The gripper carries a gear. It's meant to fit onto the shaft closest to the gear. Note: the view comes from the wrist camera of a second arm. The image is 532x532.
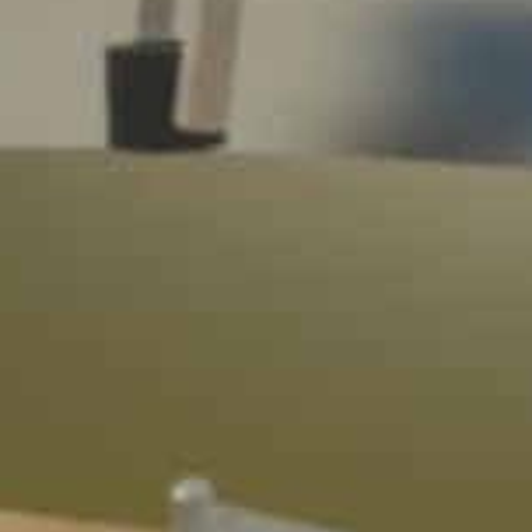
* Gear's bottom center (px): (167, 143)
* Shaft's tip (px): (191, 483)
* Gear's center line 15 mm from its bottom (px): (166, 80)
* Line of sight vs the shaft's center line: 64°
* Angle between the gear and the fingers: 8°
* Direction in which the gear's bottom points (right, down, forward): [0.01, 0.90, 0.44]
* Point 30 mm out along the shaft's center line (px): (188, 373)
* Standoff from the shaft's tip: 86.0 mm
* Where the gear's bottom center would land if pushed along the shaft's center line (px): (177, 477)
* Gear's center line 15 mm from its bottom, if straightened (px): (166, 80)
